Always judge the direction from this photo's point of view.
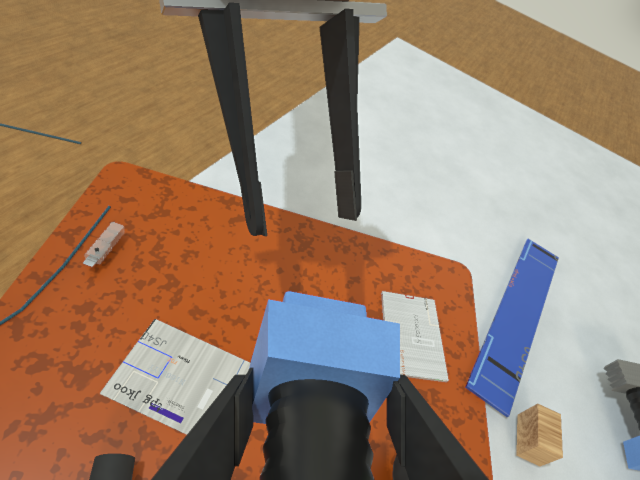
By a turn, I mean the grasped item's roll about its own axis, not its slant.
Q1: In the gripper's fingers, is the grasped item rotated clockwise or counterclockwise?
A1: clockwise
